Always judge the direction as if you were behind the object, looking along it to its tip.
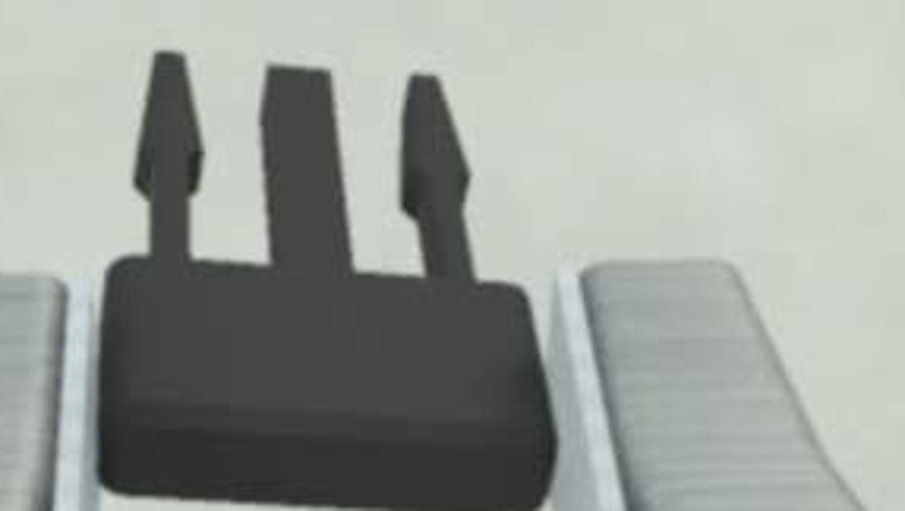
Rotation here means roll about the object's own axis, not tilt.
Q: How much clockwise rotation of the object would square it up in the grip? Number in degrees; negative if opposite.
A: -8
